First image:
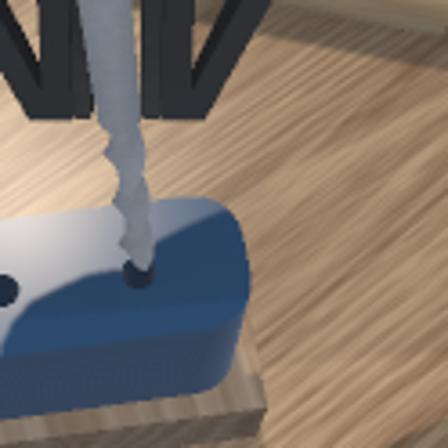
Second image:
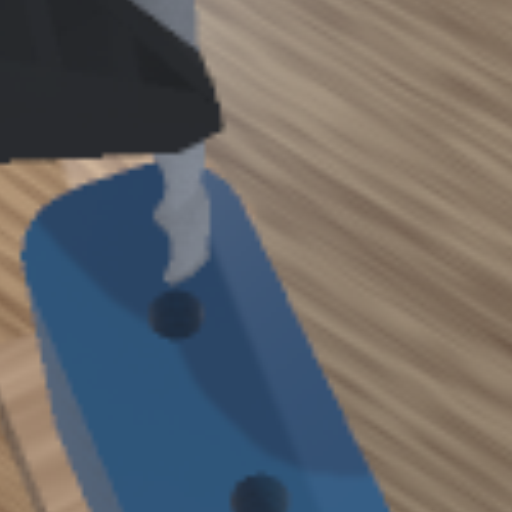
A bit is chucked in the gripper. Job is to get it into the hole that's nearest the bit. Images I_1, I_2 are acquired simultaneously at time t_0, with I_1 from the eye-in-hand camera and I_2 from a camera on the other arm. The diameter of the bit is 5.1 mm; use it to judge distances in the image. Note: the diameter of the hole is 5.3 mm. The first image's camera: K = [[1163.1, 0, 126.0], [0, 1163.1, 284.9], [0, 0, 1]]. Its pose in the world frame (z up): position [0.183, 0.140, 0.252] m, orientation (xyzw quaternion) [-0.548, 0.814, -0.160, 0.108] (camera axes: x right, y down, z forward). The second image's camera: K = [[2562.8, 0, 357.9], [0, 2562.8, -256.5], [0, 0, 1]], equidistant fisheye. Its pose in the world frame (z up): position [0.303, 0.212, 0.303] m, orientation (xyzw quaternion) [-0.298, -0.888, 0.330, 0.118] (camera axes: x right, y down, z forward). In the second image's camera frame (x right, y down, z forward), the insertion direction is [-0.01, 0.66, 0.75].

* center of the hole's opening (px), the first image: [138, 272]
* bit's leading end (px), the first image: [137, 256]
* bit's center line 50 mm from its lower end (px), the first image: [111, 54]
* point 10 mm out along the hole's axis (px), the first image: [139, 245]
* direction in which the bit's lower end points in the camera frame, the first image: [0.06, 0.39, 0.92]
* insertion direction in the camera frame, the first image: [0.00, 0.38, 0.93]
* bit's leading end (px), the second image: [186, 264]
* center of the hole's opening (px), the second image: [175, 314]
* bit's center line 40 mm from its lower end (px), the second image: [164, 38]
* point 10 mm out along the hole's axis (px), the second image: [170, 262]
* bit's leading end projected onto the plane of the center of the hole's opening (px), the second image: [190, 313]
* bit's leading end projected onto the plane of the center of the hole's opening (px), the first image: [137, 281]
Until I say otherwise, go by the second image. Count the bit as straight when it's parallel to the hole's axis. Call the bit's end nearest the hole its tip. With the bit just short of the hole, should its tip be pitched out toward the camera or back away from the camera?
Out toward the camera
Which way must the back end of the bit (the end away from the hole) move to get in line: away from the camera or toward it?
Away from the camera
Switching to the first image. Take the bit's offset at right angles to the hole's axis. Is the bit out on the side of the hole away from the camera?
No
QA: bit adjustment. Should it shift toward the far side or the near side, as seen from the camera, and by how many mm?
Far side, 1.4 mm
